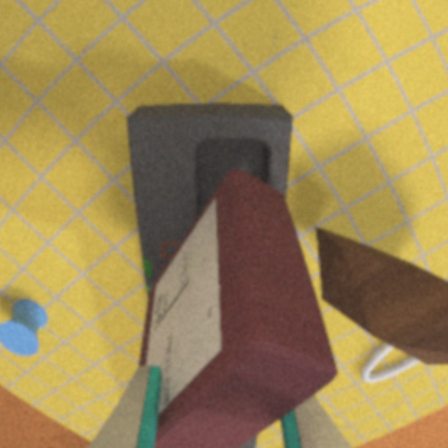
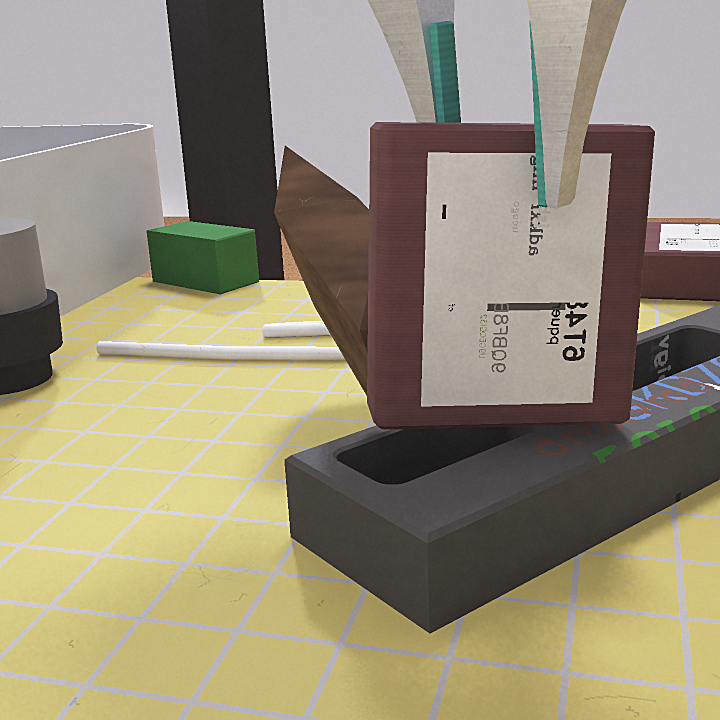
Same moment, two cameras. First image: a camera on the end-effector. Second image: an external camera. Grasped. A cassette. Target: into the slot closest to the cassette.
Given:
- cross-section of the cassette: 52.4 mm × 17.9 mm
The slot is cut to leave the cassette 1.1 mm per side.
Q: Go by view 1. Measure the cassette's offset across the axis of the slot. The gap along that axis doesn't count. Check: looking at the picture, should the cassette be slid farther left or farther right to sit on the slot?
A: Farther right

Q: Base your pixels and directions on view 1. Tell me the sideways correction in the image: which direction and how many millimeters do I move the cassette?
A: Right, 6.3 mm

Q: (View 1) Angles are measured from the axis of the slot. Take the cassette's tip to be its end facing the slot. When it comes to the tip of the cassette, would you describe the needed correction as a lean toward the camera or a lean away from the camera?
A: Away

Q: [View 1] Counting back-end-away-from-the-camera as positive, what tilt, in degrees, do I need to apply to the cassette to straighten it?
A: -5 degrees

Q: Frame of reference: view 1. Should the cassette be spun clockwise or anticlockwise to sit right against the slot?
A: anticlockwise

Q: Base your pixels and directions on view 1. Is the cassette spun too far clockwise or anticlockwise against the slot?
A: clockwise

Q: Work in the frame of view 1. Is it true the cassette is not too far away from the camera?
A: No

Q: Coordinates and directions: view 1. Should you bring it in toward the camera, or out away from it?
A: In toward the camera

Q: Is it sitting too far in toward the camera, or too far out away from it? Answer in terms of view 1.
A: Too far out away from it

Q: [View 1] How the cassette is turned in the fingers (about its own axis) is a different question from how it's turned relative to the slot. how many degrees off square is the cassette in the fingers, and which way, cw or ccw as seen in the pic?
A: 32° cw

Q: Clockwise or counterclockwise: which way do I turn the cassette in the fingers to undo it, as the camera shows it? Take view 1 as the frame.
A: counterclockwise

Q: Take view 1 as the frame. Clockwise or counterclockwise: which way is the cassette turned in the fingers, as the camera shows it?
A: clockwise
